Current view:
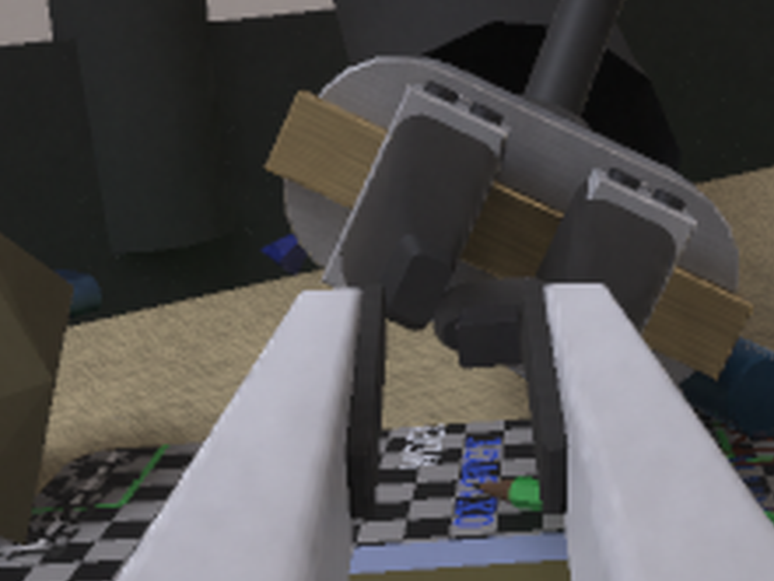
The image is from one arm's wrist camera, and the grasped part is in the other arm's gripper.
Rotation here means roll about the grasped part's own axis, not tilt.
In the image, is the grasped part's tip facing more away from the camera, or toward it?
Toward

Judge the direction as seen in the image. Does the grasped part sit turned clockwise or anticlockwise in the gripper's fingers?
Anticlockwise
